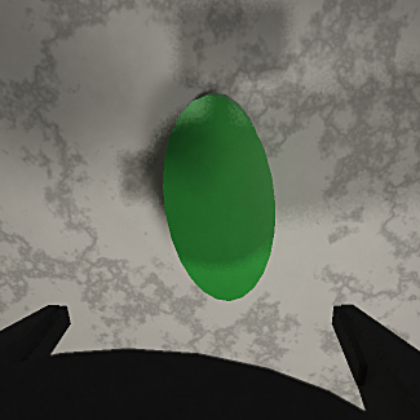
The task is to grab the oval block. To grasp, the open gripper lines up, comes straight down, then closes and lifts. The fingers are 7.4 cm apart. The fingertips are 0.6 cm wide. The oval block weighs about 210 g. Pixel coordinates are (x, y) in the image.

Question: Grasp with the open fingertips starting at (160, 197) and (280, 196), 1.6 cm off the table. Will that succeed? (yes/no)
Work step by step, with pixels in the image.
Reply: Way in: clear.
The fingers overlap it by 2.7 cm from their tips.
Width at the pads: 6.0 cm
Once gripped, the pads press on it head-on.
Weight: about 210 g
Center of mass: (221, 197), 0.1 cm horizontally from the middle of where it's gripped
The pads can hold that.
Answer: yes
